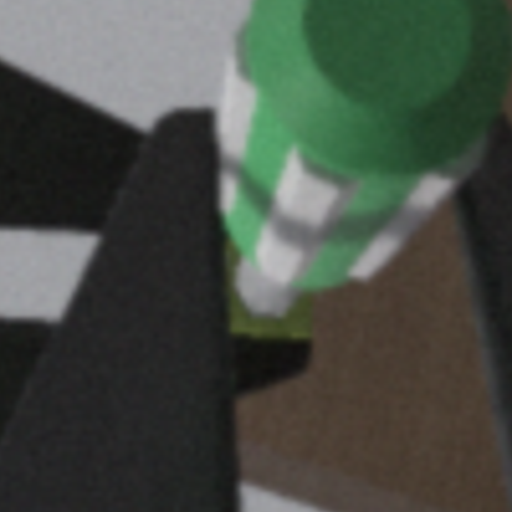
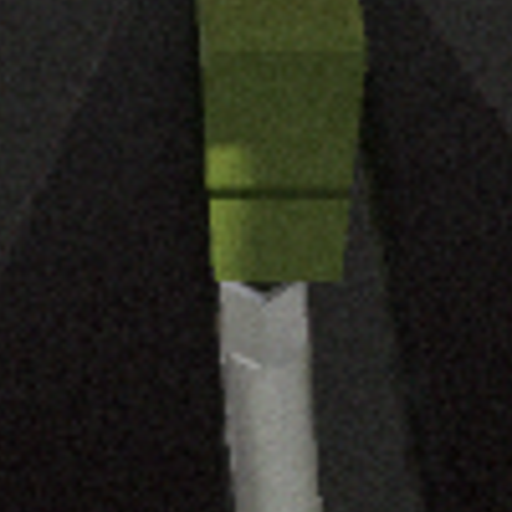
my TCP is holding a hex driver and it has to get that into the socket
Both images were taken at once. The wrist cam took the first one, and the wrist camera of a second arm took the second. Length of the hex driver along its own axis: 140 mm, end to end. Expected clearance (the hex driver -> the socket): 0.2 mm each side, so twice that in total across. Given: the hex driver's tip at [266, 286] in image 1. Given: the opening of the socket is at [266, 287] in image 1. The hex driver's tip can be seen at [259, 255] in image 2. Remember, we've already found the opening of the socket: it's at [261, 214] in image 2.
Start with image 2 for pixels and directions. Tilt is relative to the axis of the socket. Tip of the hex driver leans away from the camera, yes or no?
No
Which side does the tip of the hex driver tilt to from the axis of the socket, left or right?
left
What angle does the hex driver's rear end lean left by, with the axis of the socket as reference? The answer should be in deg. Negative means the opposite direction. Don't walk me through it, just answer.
-5
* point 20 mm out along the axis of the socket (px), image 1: [266, 285]
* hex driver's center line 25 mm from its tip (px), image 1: [276, 263]
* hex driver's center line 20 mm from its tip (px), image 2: [268, 386]
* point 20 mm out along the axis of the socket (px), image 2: [250, 360]
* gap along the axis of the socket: 5.3 mm
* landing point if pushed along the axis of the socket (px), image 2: [262, 214]
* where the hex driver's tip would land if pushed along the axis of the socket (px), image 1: [266, 286]
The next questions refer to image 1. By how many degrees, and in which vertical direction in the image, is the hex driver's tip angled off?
5° down
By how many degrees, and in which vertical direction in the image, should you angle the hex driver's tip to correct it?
5° up
